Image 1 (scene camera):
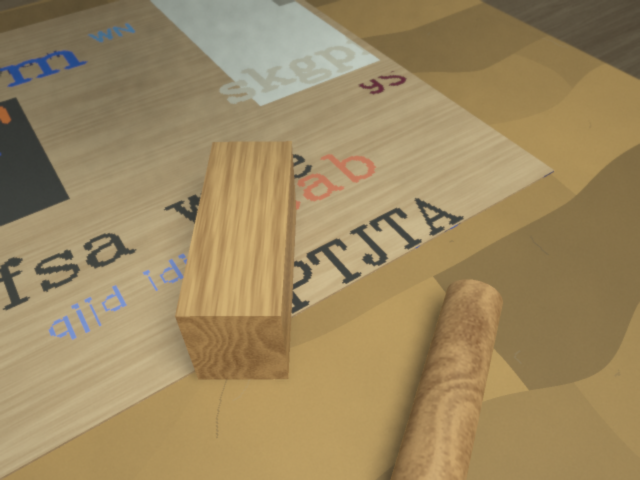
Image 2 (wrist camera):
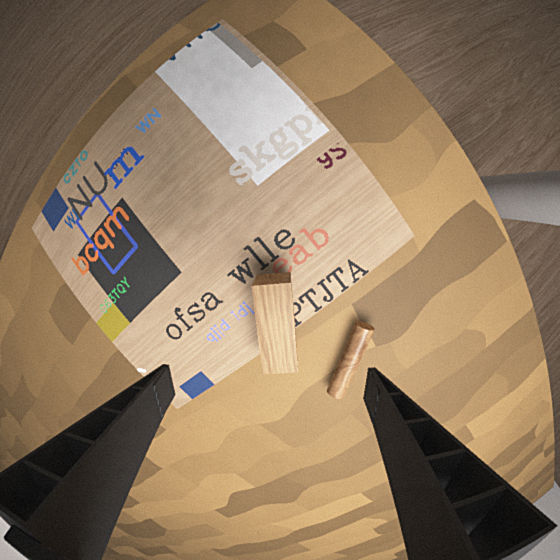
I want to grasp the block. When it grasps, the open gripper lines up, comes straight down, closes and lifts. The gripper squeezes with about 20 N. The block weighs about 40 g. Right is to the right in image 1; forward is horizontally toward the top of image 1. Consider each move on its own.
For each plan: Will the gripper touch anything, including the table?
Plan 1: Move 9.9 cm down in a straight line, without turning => No
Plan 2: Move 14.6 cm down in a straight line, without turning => Yes
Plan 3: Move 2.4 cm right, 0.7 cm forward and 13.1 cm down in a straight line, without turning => Yes
